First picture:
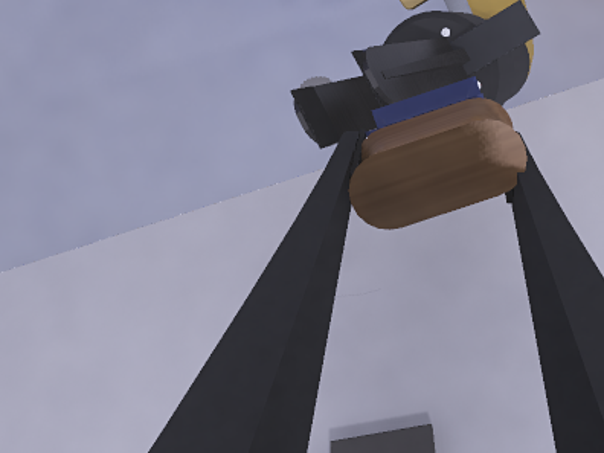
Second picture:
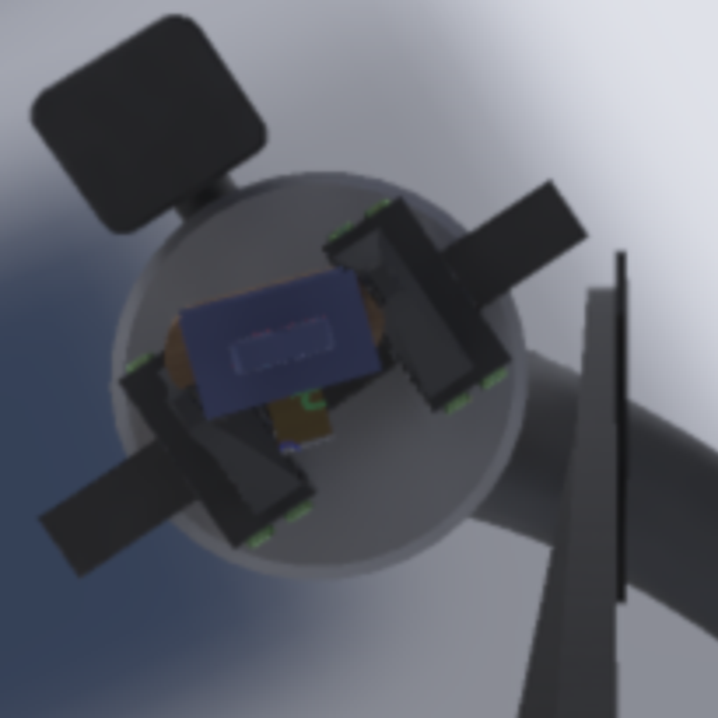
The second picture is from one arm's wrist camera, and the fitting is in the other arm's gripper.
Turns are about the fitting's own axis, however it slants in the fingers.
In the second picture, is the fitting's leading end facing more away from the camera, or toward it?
toward
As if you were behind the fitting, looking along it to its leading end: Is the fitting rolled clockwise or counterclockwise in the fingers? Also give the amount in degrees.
18° counterclockwise
